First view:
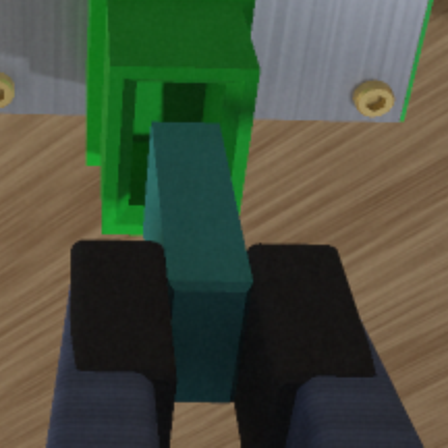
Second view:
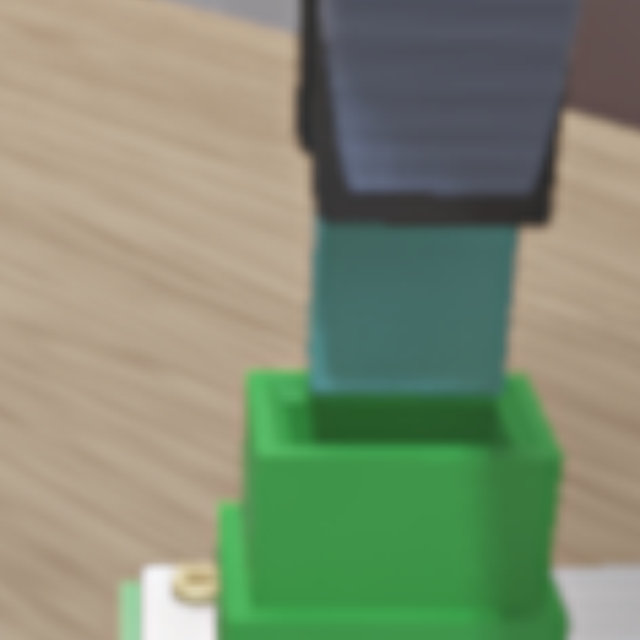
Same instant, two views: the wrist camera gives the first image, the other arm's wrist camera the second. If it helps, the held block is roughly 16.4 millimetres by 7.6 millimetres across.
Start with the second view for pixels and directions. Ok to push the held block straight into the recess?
Yes. It's lined up and straight, so slide it straight in.
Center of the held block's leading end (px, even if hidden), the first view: [179, 175]
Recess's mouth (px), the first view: [176, 156]
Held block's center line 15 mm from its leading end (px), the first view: [193, 278]
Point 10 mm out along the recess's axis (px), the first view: [185, 218]
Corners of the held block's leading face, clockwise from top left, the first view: [155, 122], [212, 123], [201, 224], [147, 222]
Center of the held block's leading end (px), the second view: [402, 378]
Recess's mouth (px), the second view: [400, 411]
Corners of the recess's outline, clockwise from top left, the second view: [285, 385], [498, 387], [520, 439], [294, 437]
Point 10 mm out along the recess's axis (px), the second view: [408, 305]
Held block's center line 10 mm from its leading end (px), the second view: [411, 270]
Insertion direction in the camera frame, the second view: [-0.04, 0.93, 0.38]
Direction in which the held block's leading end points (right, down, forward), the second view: [-0.04, 0.93, 0.38]
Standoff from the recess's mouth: 3.2 mm
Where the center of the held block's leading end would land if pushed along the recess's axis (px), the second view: [400, 411]
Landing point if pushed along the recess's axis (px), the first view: [176, 156]
